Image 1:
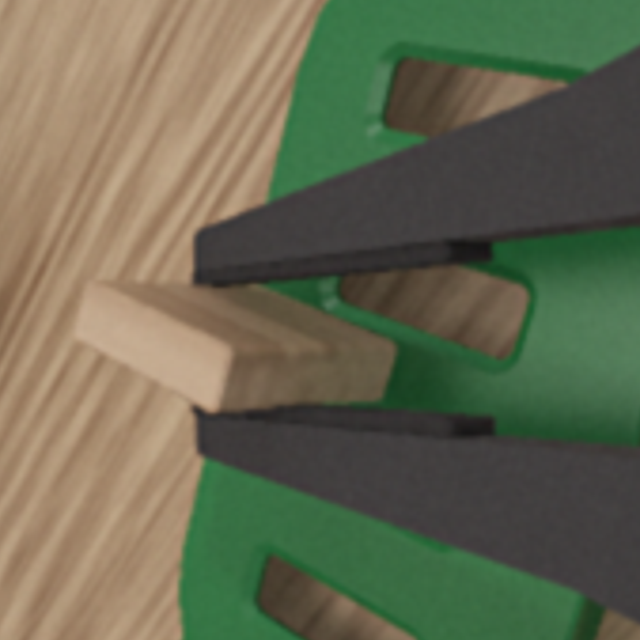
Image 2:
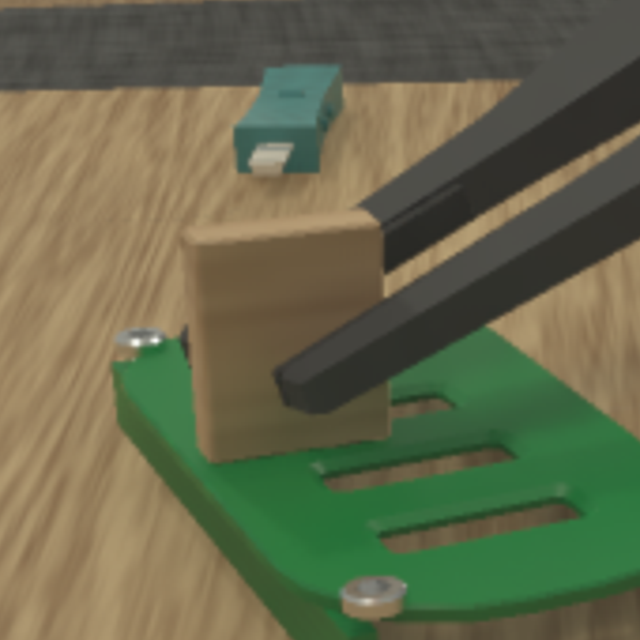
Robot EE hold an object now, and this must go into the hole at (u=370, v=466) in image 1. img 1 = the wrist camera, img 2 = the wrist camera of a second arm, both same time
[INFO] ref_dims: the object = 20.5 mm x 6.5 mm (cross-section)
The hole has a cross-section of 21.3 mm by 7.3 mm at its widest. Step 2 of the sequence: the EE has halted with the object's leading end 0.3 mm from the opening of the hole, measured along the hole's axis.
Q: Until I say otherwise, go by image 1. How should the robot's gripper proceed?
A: Move the object 13.7 mm down in the image and 5.8 mm toward the camera. Then push it straight in.
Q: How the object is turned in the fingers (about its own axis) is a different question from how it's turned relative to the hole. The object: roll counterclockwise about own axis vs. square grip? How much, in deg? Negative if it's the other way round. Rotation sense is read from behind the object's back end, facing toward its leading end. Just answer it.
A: -21
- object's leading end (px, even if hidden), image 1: (313, 339)
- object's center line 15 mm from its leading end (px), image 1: (218, 341)
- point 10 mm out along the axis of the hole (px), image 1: (307, 473)
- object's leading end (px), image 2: (295, 443)
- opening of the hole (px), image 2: (419, 459)
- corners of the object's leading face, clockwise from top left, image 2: (200, 448), (373, 423), (389, 439), (213, 465)
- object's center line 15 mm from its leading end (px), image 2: (287, 315)
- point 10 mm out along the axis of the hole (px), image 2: (414, 374)
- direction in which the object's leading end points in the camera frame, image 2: [-0.03, 0.93, 0.37]
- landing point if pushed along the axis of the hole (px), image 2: (295, 446)
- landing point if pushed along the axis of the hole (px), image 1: (315, 339)
